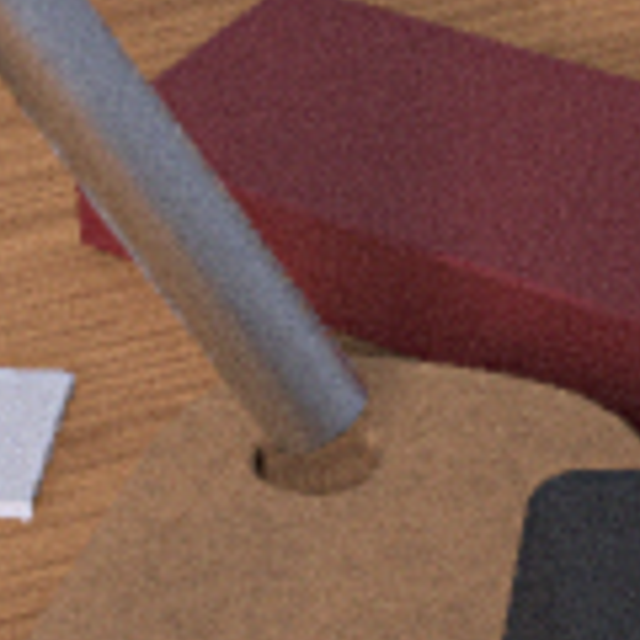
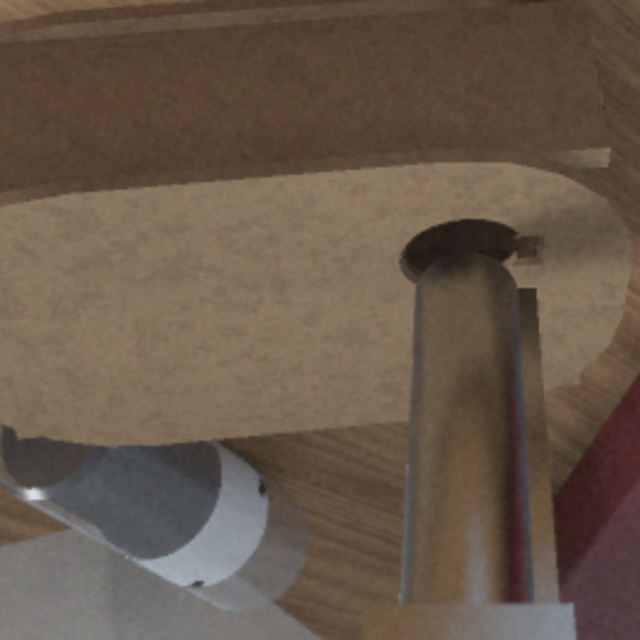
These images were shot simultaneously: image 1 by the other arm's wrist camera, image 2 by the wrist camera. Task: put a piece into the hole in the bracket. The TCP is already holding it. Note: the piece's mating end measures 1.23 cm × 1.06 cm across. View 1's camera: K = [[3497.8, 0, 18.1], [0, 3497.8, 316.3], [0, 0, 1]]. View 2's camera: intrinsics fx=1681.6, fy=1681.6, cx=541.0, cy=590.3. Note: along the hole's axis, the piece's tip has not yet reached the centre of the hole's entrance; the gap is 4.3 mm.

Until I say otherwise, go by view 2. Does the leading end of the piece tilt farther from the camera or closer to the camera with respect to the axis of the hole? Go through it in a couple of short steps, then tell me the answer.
If it were straight, the piece would be seen about 58° from end-on
It's seen about 28° from end-on
Its rear end leans 58 - 28 = 30° closer to the camera, so its leading end points farther from the camera
Answer: farther

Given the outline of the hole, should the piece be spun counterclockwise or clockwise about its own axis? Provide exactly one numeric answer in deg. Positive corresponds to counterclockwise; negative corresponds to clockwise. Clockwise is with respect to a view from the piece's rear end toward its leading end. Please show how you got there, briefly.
Across its leading end, its midline runs from (411, 297) to (522, 297)
Matched to the hole, that would run from (411, 298) to (522, 296)
So it's rolled about 1° clockwise
Answer: 1

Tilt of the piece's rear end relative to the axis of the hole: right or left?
left
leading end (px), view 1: (322, 420)
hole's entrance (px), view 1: (315, 454)
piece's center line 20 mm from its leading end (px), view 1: (208, 265)
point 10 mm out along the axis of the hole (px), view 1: (312, 369)
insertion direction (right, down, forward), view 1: [0.08, 0.83, 0.55]
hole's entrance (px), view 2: (463, 256)
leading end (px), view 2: (467, 297)
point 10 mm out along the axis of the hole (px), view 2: (475, 341)
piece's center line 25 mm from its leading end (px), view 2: (467, 429)
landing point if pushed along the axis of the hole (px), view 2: (462, 261)
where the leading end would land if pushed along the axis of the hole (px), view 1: (324, 456)
